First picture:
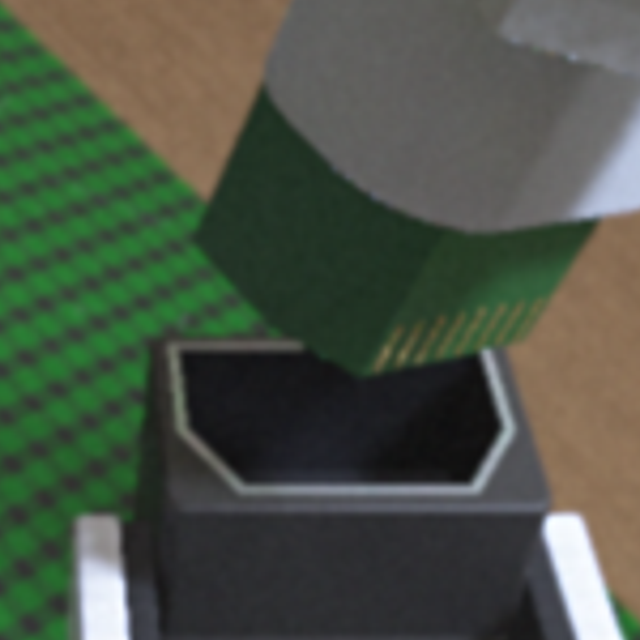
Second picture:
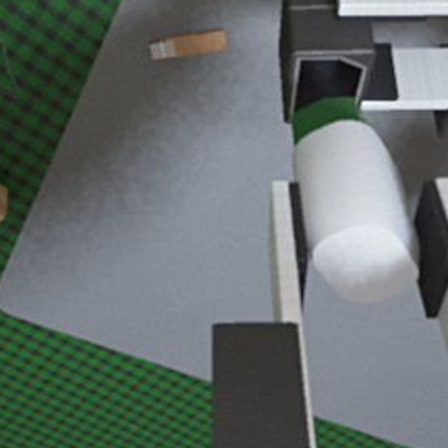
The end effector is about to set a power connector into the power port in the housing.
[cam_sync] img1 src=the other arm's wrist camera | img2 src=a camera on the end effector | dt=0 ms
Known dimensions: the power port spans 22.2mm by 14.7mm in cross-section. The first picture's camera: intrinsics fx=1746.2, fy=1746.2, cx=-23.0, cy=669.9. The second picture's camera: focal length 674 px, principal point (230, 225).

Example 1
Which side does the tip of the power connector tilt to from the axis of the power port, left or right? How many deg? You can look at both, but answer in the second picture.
left, 3°
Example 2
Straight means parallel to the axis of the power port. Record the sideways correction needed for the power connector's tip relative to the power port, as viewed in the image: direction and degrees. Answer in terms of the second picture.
Right, 3°
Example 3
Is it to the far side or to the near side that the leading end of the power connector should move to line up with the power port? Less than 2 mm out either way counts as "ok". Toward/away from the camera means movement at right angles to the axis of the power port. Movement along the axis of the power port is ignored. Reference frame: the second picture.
ok
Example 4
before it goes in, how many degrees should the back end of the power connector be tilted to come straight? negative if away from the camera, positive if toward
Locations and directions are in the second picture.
-16°
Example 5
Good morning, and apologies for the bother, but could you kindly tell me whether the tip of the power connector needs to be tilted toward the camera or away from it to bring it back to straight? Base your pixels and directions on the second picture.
Toward
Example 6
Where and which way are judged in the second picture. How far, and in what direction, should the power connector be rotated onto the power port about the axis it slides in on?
32 degrees clockwise
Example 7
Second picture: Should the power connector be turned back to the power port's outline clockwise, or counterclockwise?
clockwise
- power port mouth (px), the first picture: (342, 415)
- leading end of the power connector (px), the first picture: (374, 291)
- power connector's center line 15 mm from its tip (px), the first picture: (488, 87)
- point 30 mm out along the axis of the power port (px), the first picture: (425, 13)
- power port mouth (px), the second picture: (326, 91)
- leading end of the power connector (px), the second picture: (339, 133)
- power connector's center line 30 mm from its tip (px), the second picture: (358, 230)
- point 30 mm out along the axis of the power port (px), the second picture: (339, 202)
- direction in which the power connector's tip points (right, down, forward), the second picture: [-0.01, -0.73, 0.69]
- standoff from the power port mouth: 11.9 mm
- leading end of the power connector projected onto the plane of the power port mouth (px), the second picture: (334, 91)
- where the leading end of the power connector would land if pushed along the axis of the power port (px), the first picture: (345, 432)
